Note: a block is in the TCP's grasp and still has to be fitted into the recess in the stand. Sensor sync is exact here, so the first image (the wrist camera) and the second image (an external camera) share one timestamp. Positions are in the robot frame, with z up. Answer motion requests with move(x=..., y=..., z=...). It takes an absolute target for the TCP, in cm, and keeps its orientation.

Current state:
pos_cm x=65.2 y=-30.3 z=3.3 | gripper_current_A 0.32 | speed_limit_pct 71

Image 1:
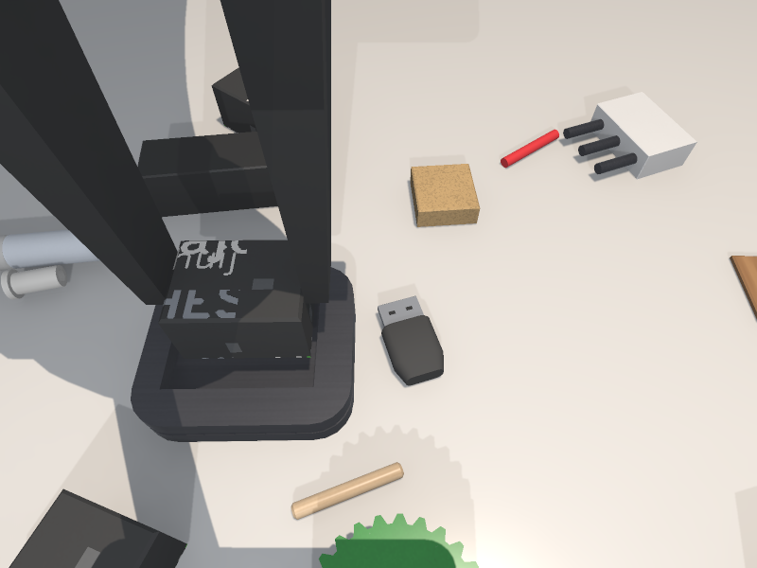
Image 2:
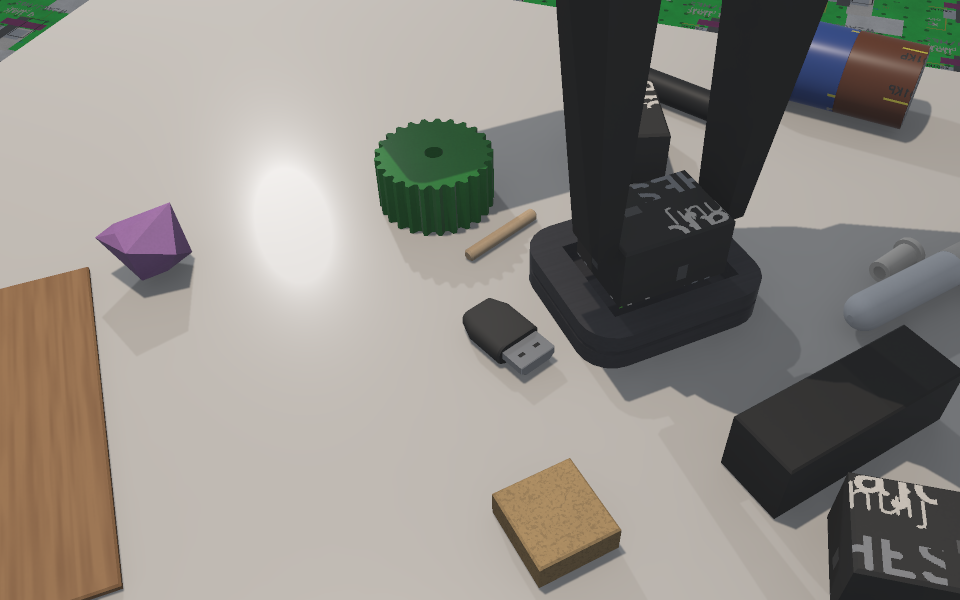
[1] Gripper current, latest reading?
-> 0.32 A

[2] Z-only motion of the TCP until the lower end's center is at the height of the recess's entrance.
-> move(x=65.2, y=-30.3, z=3.0)

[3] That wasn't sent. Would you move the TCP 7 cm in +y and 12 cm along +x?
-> move(x=77.2, y=-23.3, z=3.3)
